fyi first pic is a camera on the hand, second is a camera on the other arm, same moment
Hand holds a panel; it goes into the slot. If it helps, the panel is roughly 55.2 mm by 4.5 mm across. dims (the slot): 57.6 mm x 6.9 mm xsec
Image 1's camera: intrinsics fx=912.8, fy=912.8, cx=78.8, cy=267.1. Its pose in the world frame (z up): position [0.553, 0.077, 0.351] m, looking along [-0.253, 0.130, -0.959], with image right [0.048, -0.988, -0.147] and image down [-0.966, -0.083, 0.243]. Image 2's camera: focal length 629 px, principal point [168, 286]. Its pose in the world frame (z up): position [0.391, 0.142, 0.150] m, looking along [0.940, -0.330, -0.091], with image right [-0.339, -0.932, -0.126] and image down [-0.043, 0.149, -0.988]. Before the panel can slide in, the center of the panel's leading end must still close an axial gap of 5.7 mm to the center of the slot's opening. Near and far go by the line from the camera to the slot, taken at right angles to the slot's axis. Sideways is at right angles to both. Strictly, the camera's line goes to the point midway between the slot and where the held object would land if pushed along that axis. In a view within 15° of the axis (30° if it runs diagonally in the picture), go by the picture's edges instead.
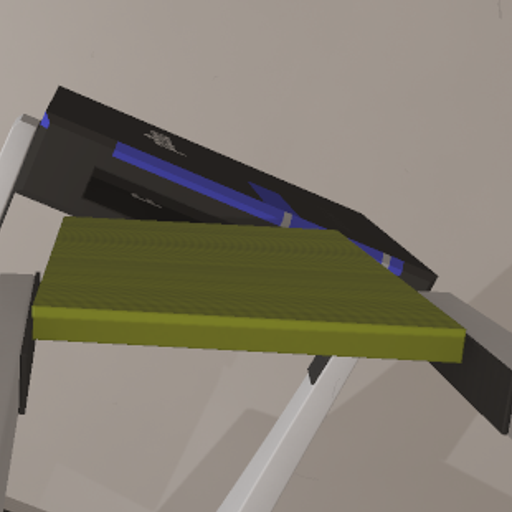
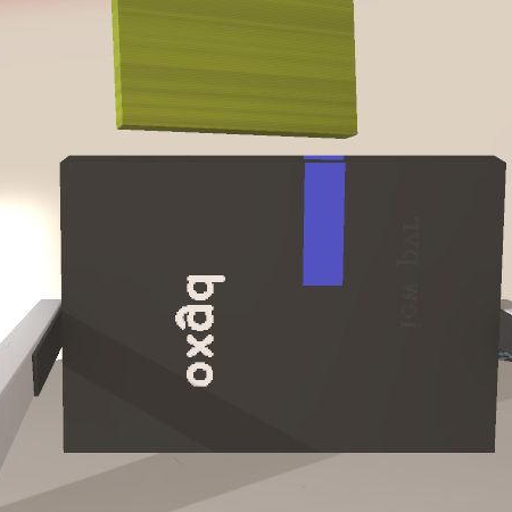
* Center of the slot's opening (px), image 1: [215, 235]
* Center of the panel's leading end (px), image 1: [198, 233]
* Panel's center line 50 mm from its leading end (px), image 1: [227, 294]
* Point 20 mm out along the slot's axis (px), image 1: [228, 261]
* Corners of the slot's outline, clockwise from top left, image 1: [95, 167], [346, 272], [331, 300], [82, 197]
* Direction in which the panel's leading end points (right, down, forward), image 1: [0.04, -0.22, 0.97]
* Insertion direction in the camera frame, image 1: [0.02, -0.28, 0.96]
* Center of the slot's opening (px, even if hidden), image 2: [264, 159]
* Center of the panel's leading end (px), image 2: [243, 132]
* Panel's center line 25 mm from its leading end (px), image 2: [239, 14]
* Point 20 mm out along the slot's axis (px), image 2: [265, 64]
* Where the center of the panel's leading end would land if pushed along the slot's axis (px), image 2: [243, 159]
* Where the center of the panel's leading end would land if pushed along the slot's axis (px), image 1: [196, 227]
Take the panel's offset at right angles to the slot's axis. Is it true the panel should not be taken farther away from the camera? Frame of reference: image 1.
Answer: No
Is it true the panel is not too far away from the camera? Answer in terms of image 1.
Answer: Yes
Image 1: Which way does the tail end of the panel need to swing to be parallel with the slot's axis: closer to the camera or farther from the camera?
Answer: Farther
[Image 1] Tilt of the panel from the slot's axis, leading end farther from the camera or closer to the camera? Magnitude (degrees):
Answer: Farther, 4°
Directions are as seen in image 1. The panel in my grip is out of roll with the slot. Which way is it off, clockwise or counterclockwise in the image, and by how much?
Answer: Counterclockwise, by 20°.
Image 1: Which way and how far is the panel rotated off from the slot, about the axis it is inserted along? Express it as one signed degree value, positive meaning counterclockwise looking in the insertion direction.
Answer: +20°
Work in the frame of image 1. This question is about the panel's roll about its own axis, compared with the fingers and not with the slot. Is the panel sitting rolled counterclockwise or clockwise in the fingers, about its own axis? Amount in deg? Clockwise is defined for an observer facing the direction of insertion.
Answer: 0°
